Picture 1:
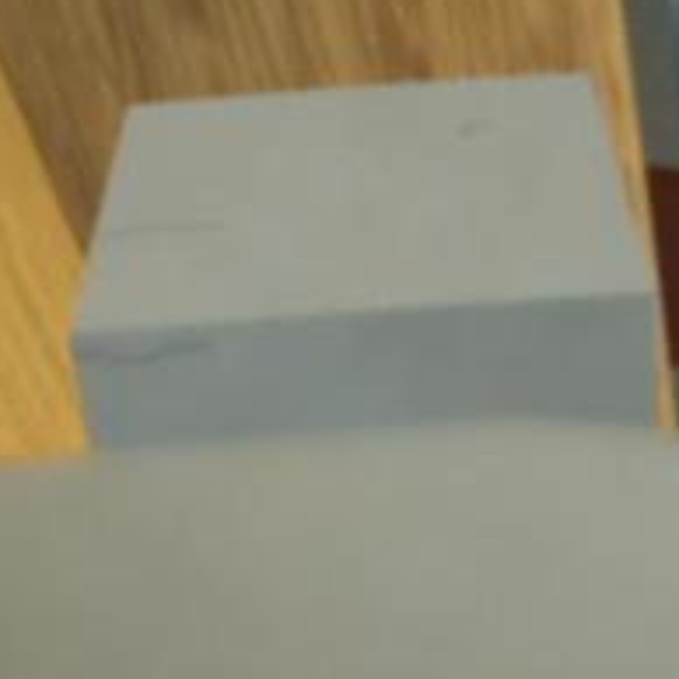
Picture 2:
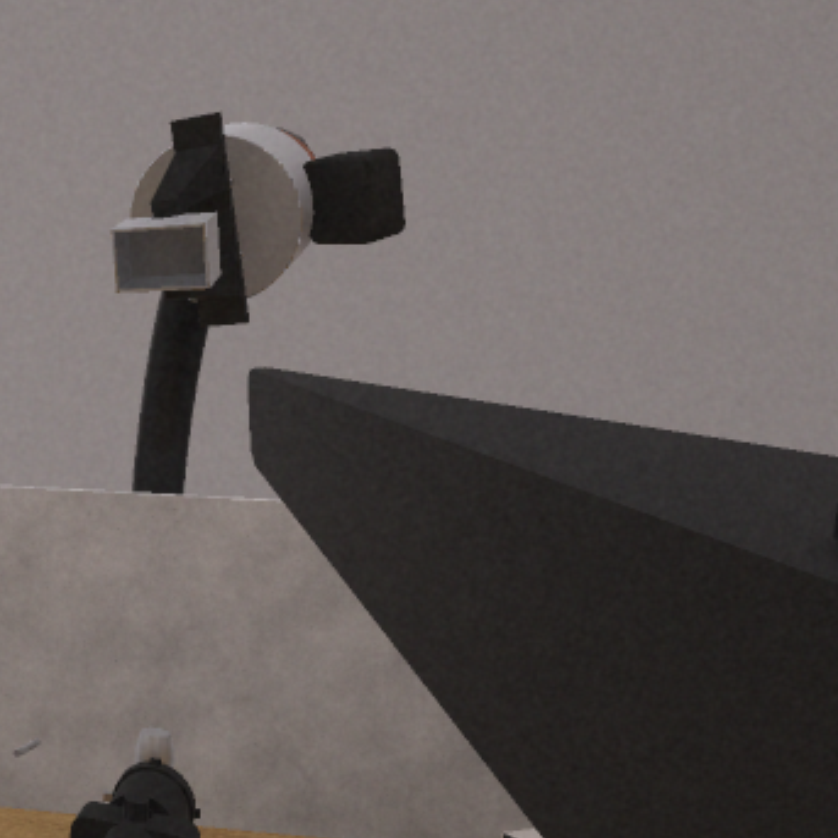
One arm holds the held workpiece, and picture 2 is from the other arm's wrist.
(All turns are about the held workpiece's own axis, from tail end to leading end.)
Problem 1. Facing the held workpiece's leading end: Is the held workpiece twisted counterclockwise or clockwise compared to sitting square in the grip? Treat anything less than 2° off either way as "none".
clockwise

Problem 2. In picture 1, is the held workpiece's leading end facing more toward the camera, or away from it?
away

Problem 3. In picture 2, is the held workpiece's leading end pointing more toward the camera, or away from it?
toward
